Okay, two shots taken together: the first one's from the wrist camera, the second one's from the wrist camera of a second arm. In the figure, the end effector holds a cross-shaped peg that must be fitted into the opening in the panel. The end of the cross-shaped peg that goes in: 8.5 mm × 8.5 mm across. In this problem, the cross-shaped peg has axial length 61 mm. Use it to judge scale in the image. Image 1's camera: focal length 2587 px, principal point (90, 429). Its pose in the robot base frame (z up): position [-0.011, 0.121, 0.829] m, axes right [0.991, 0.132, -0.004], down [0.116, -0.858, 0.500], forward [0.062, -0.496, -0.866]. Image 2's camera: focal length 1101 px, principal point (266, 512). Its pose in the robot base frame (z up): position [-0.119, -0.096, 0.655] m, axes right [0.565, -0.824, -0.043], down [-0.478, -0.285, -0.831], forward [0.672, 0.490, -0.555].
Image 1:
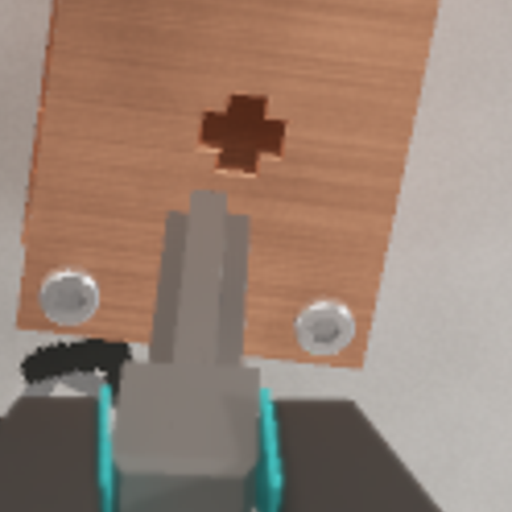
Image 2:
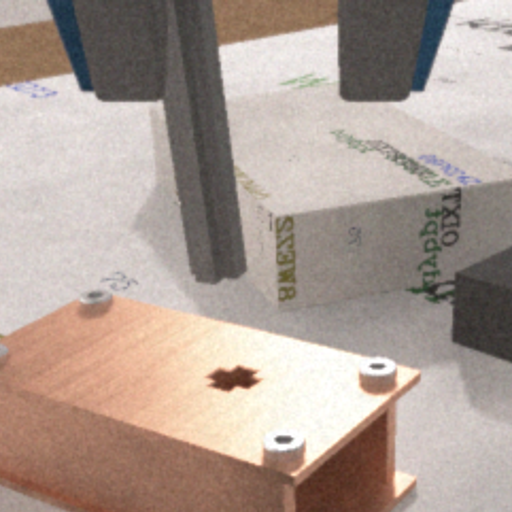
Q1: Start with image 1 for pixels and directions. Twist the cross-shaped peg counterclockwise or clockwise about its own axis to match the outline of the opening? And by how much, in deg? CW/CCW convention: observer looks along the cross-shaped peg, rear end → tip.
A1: Clockwise, 7.1 degrees
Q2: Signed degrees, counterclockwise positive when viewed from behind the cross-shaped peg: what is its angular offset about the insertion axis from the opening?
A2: +7.1
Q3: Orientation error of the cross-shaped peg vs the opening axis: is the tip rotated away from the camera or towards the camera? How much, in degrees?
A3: Away, 2.7 degrees
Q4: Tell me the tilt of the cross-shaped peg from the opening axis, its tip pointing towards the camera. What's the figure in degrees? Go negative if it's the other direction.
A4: -2.7
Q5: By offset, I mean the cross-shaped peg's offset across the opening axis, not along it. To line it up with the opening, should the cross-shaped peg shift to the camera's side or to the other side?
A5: the camera's side
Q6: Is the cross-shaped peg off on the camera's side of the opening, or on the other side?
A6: the other side
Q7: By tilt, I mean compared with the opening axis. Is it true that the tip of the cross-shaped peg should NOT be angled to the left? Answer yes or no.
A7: no
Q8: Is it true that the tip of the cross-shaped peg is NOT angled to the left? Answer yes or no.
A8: yes
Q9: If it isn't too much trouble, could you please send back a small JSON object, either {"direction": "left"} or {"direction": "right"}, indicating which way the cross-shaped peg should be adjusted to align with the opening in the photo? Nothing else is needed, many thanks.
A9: {"direction": "right"}
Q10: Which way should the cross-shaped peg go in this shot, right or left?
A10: It should go right.
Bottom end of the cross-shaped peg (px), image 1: (208, 229)
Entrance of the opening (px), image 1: (242, 135)
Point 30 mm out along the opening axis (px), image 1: (256, 256)
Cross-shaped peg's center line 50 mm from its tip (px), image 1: (186, 461)
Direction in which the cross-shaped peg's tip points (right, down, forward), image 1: [0.08, -0.46, 0.88]
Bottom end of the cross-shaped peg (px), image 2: (219, 272)
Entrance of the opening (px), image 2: (233, 378)
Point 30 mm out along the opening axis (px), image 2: (222, 210)
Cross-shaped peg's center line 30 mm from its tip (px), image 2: (190, 80)
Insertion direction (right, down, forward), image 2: [0.04, 0.83, 0.56]
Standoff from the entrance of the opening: 21.3 mm
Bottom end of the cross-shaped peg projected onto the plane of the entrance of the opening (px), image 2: (227, 390)
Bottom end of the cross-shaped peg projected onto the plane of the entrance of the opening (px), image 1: (201, 145)
